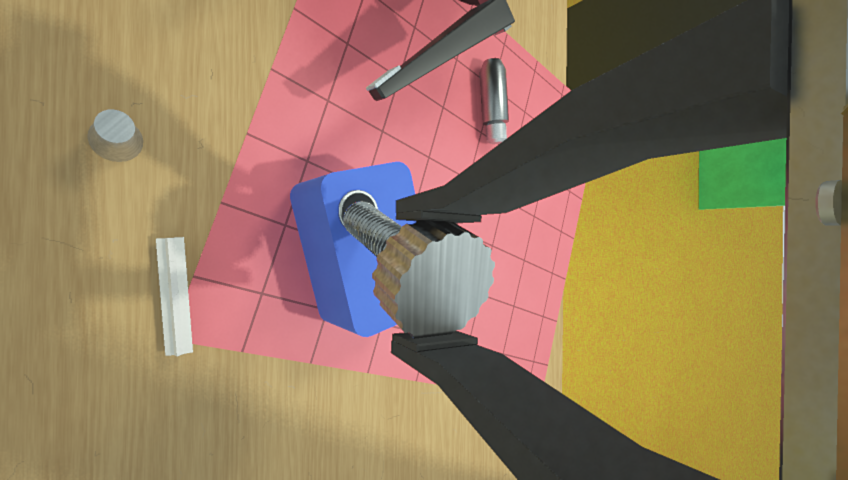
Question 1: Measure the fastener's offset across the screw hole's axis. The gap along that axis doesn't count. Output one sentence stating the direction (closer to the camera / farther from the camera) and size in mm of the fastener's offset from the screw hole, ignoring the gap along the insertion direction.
The fastener is 2.6 mm closer to the camera.

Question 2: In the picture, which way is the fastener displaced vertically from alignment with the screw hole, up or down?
Down

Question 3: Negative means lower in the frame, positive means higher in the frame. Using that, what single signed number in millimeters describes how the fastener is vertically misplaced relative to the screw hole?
-2.7 mm

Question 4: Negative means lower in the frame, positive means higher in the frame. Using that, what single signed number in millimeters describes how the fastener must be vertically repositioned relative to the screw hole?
+2.7 mm

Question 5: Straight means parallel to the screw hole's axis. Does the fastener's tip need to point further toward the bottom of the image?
Yes

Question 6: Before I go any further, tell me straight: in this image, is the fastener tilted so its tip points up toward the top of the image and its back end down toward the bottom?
Yes

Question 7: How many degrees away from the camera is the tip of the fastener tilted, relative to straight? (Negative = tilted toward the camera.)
4°
